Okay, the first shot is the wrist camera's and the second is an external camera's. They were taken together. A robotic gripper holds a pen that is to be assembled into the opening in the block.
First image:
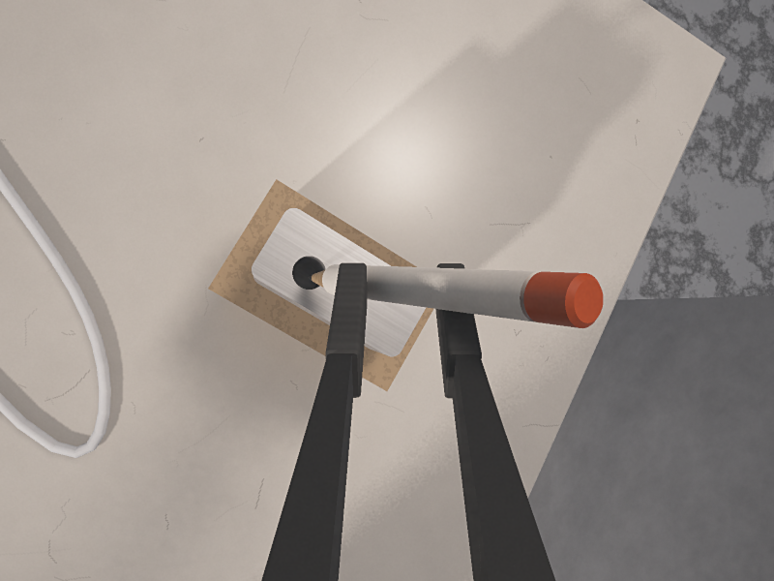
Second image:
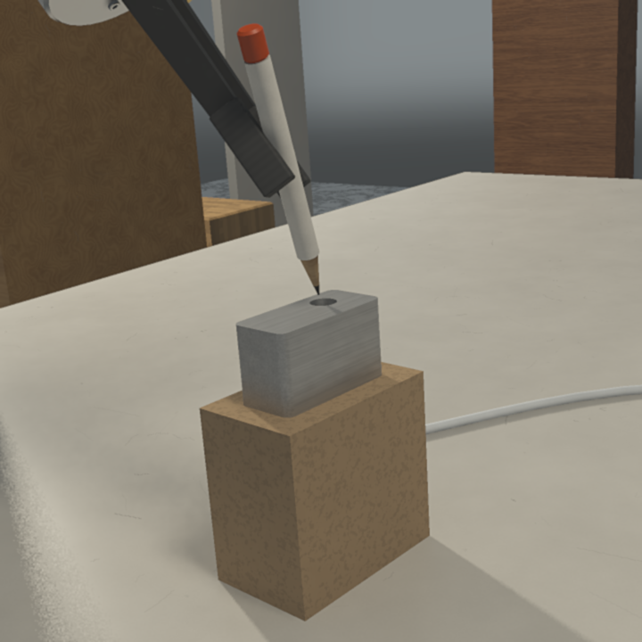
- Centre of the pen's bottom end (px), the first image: x=309, y=277
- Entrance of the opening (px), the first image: x=309, y=272
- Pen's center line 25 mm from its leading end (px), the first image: x=343, y=280
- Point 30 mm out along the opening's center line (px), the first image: x=317, y=266
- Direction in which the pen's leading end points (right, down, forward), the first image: [-0.53, -0.06, 0.85]
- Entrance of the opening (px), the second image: x=323, y=302
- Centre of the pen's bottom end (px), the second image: x=318, y=294
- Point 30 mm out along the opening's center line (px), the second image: x=318, y=230
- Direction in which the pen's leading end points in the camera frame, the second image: [0.21, 0.79, 0.57]
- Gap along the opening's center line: 3.2 mm
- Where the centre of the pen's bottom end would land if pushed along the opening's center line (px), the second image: x=319, y=301
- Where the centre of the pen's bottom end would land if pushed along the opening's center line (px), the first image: x=308, y=278
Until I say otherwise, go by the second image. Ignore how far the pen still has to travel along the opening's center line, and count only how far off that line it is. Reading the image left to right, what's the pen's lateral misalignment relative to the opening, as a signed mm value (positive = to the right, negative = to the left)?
-1.7 mm
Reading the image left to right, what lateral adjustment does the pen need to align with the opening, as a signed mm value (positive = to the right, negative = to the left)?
+1.7 mm
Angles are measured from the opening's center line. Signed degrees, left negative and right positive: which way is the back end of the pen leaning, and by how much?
-9°
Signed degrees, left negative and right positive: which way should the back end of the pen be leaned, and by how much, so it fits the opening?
+9°
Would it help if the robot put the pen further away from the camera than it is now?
No
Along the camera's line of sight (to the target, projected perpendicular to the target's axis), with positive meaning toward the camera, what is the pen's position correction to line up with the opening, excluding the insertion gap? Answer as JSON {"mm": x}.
{"mm": 0.7}
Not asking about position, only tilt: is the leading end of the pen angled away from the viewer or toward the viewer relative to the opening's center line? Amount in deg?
19° away
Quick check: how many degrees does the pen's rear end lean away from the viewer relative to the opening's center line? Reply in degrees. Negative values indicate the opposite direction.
-19
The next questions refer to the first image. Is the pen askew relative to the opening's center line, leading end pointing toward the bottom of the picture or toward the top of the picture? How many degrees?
5° up
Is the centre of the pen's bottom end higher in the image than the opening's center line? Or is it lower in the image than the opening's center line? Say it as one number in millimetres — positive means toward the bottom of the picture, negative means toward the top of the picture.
1.8
